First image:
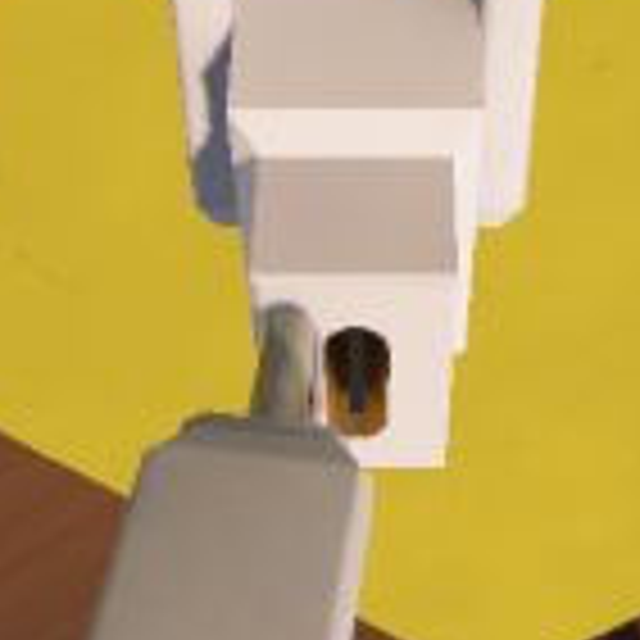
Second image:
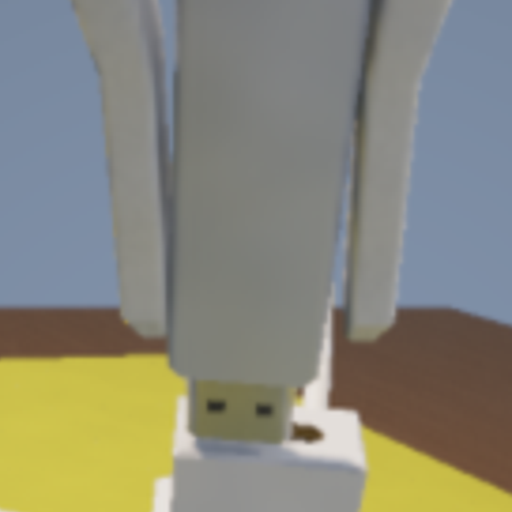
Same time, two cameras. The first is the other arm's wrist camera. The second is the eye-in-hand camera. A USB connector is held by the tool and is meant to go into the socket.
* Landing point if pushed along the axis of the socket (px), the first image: (296, 351)
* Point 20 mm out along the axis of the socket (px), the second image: (302, 182)
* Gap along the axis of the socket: 1.0 mm
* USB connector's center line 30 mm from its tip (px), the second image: (270, 27)
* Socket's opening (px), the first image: (356, 386)
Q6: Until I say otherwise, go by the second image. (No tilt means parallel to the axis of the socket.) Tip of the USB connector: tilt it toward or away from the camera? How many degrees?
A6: Toward, 7°
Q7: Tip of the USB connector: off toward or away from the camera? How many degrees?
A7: Away, 7°
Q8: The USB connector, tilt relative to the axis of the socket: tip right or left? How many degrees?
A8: Right, 1 deg
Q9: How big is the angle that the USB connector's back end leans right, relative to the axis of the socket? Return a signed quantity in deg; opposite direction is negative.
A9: -1
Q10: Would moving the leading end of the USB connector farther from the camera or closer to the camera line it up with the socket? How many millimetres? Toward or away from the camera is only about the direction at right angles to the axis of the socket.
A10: Farther, 3.0 mm
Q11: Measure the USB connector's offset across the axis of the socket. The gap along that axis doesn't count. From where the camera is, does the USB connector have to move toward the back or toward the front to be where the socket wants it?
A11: back
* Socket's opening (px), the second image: (270, 430)
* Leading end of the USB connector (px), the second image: (238, 433)
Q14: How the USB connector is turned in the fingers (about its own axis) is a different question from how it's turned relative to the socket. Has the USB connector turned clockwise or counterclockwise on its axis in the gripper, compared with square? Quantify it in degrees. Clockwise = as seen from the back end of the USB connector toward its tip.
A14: 0 deg
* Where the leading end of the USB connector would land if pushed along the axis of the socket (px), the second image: (236, 445)
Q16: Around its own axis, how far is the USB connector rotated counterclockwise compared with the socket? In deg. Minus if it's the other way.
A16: -1
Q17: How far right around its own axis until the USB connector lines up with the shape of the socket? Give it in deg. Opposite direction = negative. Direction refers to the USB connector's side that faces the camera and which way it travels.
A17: 1
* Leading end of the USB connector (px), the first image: (295, 368)
